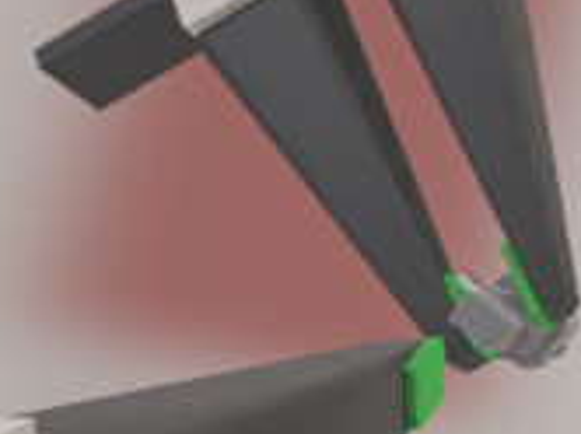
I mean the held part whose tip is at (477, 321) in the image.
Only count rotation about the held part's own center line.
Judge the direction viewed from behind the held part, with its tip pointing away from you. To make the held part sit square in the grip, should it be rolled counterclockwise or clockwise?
counterclockwise
